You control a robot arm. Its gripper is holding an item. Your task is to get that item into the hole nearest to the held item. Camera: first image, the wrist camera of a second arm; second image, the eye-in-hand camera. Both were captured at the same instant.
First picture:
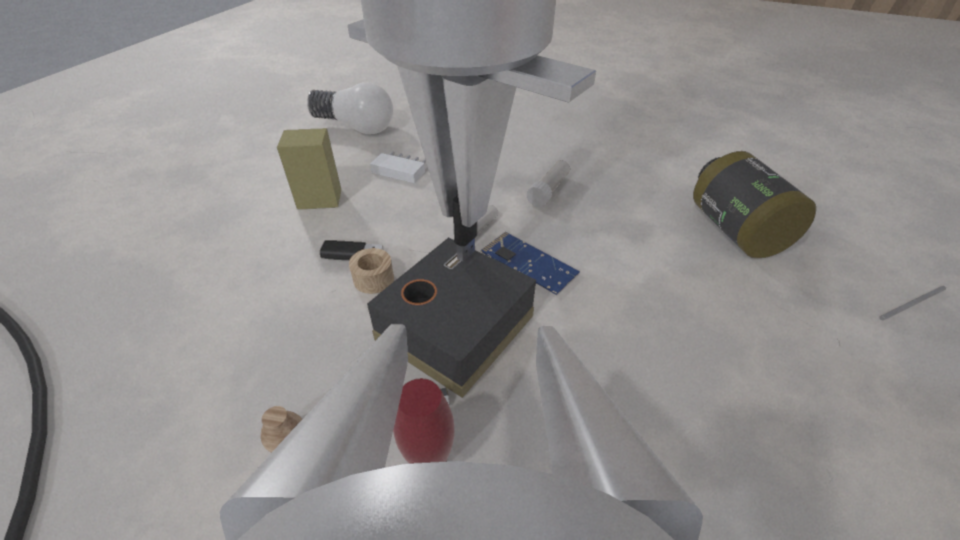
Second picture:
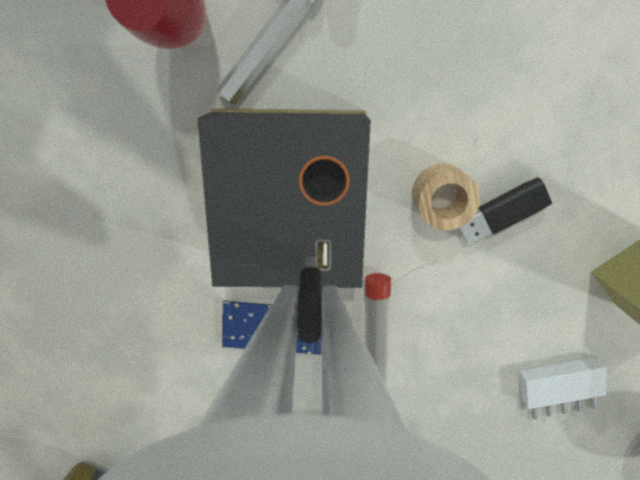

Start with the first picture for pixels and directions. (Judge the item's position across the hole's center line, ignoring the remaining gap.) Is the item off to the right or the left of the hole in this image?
The right
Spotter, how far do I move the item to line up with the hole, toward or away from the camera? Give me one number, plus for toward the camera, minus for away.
+0.9 mm
